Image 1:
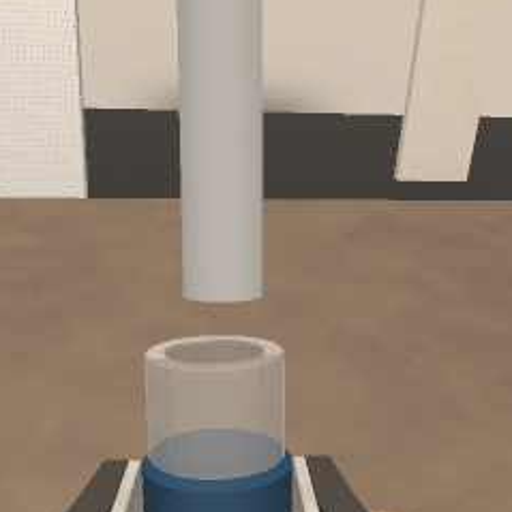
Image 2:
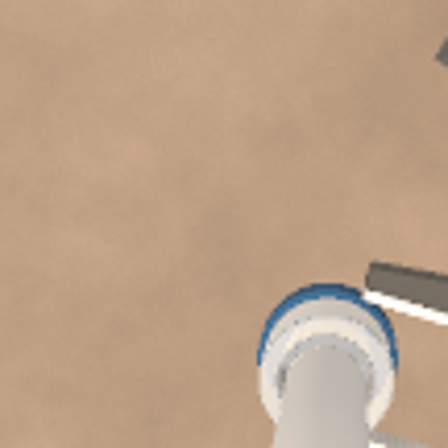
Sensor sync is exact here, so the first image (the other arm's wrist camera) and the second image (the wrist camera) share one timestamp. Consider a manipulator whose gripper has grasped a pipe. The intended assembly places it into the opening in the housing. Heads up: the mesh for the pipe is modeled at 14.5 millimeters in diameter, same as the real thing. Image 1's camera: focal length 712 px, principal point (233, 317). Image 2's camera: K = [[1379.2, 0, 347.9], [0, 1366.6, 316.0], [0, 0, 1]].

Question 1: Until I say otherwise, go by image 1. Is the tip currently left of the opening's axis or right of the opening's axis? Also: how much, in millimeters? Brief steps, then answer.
Tip at (223, 295), opening at (214, 350)
Gap along the axis ≈ 10.2 mm
Pushed straight in, it lands at (224, 349)
Its miss has a component of 10.0 px right
Scale that way ≈ 5.42 px/mm
Offset = 10.0 / 5.42 = 1.8 mm
Final answer: right, 1.8 mm
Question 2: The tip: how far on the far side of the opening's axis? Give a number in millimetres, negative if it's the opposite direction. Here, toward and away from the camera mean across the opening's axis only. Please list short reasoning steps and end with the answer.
Image 1: tip at (223, 295), opening at (214, 350)
Image 2: tip at (325, 384), opening at (326, 381)
Let g be the gap along the axis, d the offset away from image 1's camera, and s the offset to the right in image 1
s ≈ 1.8 mm
In image 1 it looks 10.0 mm out along the axis: 0.97 g + 0.24 d = 10.0
In image 2 it looks -0.2 mm across the axis (right is positive): -0.97 d + 0.22 s = -0.2
Solving: g = 10.2 mm, d = 0.6 mm
Final answer: +0.6
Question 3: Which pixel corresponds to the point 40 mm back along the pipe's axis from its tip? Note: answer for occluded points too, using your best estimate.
(220, 65)
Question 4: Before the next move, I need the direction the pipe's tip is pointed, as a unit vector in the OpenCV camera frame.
[0.01, 0.98, 0.19]
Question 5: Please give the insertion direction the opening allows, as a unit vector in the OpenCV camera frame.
[0.02, 0.98, 0.20]
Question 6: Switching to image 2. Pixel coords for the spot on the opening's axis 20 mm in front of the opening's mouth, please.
(325, 407)
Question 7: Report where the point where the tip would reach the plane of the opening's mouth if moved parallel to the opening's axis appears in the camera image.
(326, 371)
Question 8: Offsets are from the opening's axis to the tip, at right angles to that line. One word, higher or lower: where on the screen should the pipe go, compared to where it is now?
lower
